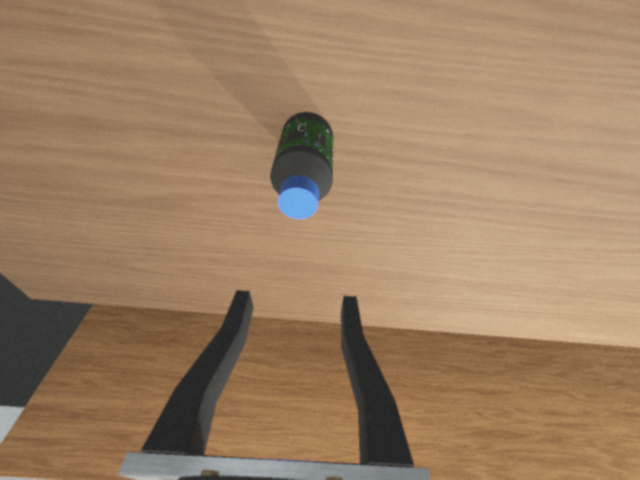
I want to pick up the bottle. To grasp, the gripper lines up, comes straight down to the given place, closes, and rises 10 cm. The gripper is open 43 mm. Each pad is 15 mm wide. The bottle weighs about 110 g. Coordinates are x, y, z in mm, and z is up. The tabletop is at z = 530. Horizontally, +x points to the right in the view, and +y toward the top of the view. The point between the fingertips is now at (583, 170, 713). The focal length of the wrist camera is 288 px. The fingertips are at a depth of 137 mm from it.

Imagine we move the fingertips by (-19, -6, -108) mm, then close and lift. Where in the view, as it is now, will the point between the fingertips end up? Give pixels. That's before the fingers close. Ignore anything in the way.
(285, 180)

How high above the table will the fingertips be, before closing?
75 mm

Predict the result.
A finger hits the bottle on the way in.
